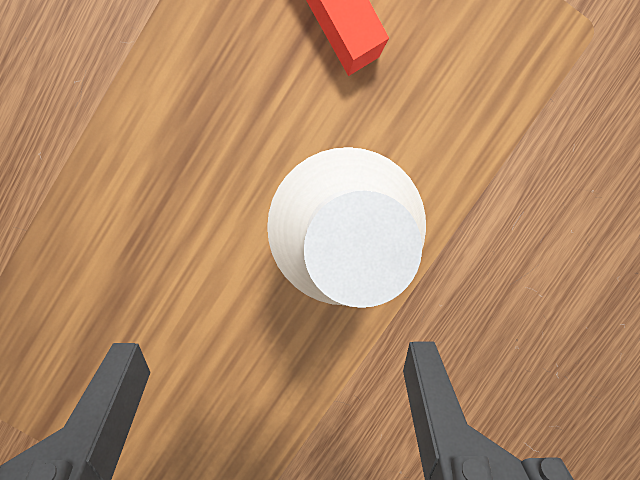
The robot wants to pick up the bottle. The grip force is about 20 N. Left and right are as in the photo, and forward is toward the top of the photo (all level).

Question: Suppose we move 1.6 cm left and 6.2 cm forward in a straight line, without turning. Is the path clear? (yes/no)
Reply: no
